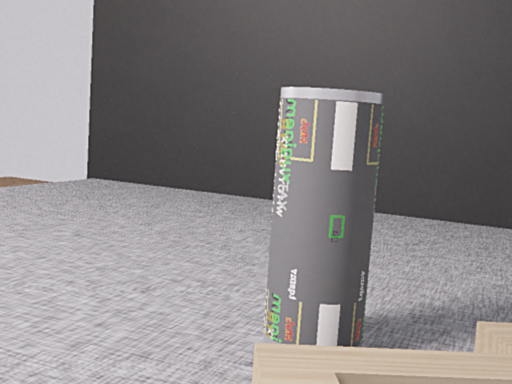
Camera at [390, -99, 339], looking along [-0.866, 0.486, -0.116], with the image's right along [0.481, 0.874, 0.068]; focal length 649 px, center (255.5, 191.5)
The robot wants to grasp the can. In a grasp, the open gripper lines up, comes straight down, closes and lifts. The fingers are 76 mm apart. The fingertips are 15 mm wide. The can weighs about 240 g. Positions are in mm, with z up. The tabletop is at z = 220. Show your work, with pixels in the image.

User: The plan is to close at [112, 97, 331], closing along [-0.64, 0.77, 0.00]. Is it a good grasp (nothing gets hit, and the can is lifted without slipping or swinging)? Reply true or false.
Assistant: Open fingertips: [307, 135] and [345, 135]
Their height above the table: 111 mm
Way in: clear.
The fingers overlap it by 23 mm from their tips.
Width at the pads: 52 mm
Once gripped, the pads press on it head-on.
Weight: about 240 g
Center of mass: [322, 219], 1 mm horizontally from the middle of where it's gripped
The pads can hold that.
Answer: true
